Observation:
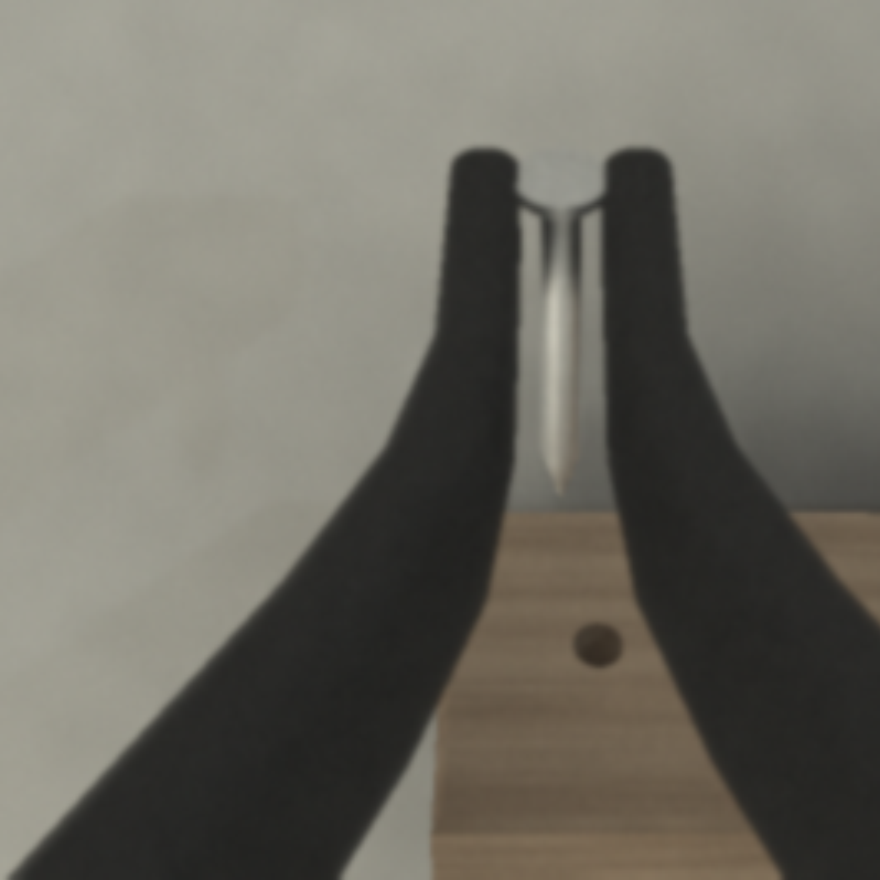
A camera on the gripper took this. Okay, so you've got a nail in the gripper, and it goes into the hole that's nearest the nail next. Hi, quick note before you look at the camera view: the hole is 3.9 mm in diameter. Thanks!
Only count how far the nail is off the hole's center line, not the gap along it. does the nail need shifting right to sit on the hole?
yes
